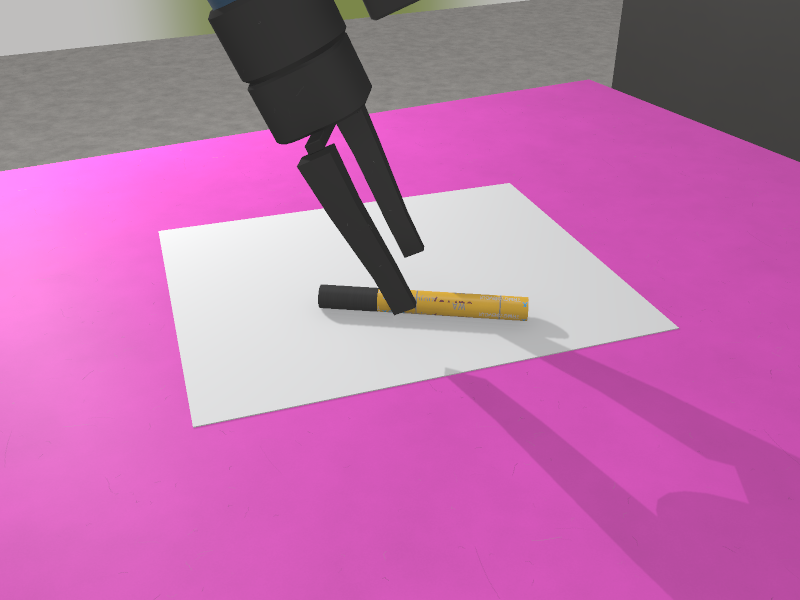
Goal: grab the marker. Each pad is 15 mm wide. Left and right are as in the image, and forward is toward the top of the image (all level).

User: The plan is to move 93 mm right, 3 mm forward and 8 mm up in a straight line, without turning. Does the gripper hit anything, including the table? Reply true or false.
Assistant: false
